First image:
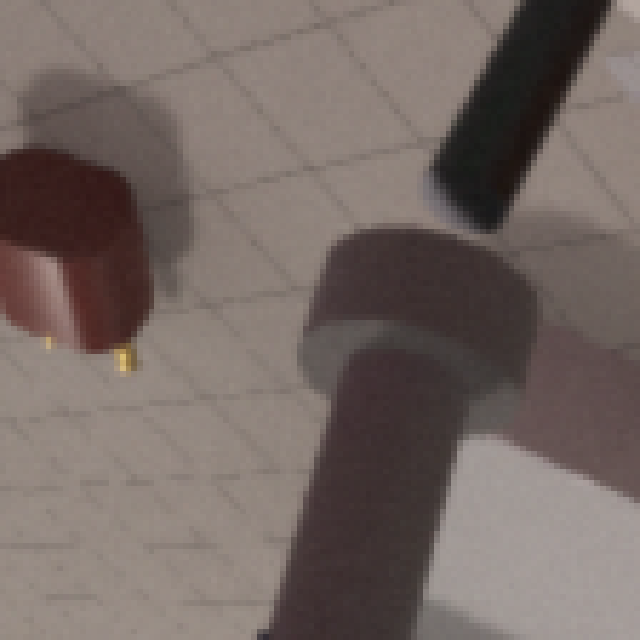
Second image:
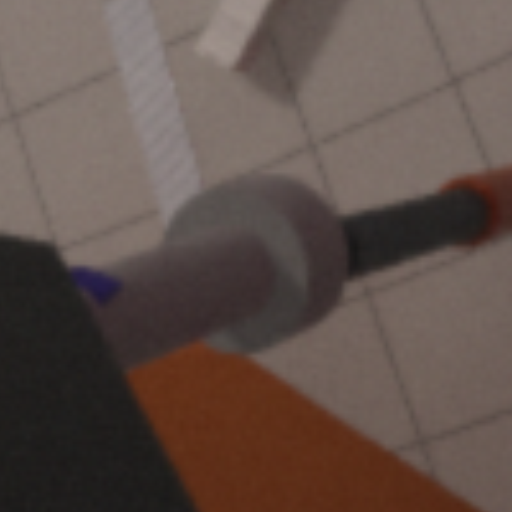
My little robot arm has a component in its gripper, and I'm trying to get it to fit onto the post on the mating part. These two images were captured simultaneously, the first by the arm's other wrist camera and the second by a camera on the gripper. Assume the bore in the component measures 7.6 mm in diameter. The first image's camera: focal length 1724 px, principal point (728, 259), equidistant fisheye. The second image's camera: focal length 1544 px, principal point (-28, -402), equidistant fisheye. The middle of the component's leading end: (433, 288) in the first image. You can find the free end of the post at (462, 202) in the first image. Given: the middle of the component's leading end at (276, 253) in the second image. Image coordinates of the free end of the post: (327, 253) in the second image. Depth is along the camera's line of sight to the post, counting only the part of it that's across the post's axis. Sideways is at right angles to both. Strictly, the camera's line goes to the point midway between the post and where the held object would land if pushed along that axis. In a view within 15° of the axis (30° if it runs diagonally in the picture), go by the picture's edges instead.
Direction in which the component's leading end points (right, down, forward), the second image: [0.67, 0.12, 0.73]
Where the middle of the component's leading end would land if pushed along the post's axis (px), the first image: (464, 226)
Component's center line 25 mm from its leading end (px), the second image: (129, 312)
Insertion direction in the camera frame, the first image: [0.28, -0.74, 0.62]
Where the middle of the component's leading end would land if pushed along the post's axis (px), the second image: (301, 247)
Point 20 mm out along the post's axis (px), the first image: (358, 405)

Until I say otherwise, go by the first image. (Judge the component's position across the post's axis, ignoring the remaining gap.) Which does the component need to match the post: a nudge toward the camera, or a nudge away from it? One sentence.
It needs a nudge toward the camera.

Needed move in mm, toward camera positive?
3 mm
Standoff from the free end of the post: 6 mm

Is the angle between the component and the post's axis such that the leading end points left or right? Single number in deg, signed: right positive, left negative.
-10

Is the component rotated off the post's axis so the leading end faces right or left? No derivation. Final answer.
Left
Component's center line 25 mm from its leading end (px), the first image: (352, 587)
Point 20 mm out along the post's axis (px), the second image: (245, 275)

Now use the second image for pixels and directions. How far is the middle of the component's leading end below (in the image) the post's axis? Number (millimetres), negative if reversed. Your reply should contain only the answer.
-1
